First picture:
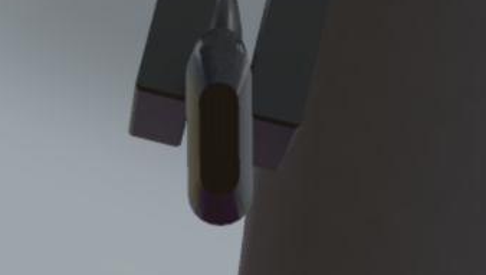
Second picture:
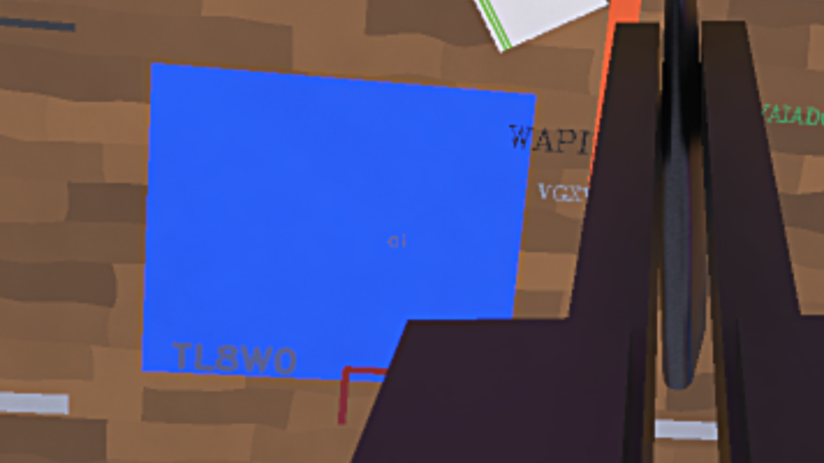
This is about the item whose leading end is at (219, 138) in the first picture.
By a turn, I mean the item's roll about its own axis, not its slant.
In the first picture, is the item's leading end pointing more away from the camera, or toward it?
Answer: Toward
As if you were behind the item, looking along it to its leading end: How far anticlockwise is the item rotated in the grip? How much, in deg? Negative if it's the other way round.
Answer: -15
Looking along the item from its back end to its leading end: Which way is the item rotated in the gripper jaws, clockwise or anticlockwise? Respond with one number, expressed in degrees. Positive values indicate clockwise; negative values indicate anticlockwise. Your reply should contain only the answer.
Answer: +15
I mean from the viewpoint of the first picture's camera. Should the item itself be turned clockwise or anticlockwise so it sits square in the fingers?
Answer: Clockwise
